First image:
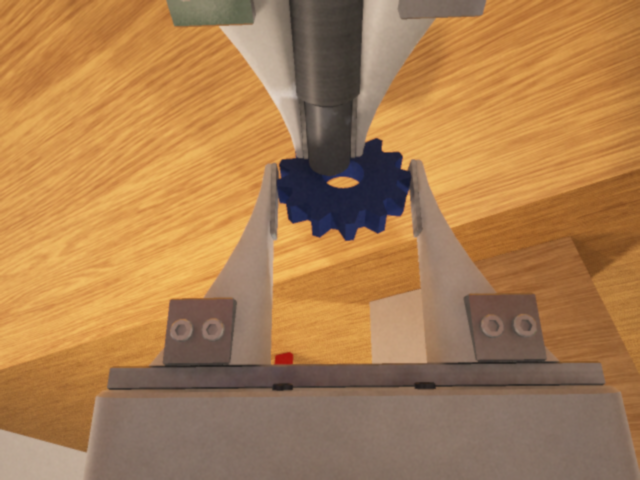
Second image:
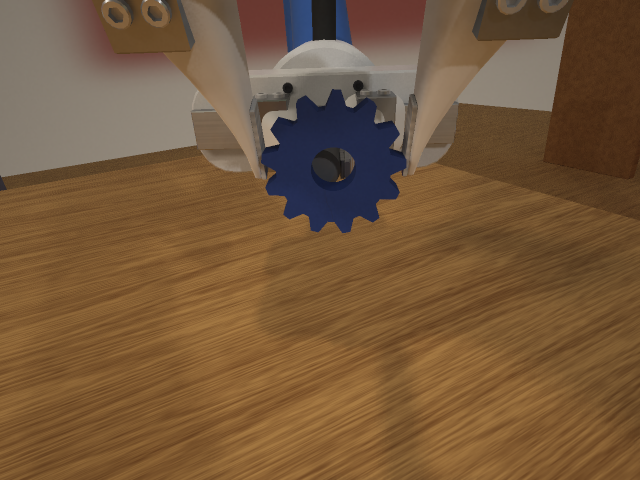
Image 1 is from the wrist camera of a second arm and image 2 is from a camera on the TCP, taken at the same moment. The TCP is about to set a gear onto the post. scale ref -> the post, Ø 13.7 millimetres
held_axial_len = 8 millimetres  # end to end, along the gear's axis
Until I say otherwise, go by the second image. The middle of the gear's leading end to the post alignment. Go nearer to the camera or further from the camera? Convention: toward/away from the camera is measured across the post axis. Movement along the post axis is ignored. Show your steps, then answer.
The second image: leading end at [333, 161], post at [320, 171]
The first image: leading end at [342, 173], post at [329, 166]
Let g be the gap along the axis, d the offset away from the second image's camera, and s the offset to the right in the second image
s ≈ 4.2 mm
In the second image it looks -3.5 mm out along the axis: 0.33 g + 0.94 d - 0.05 s = -3.5
In the first image it looks 2.4 mm out along the axis: 0.75 g - 0.66 d - 0.04 s = 2.4
Solving: g = 0.3 mm, d = -3.6 mm
So: Further
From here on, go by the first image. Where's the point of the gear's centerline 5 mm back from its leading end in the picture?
[342, 184]
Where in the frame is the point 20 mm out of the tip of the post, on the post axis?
[330, 206]
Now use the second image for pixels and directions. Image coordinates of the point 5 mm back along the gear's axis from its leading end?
[333, 166]
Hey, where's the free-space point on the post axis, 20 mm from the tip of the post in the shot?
[318, 194]
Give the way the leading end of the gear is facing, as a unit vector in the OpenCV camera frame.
[0.03, -0.48, 0.88]
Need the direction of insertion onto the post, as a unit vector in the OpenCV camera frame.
[0.03, -0.48, 0.87]
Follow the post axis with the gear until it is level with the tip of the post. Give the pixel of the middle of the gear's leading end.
[333, 161]
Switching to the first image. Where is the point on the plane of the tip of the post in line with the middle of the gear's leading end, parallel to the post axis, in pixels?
[343, 172]
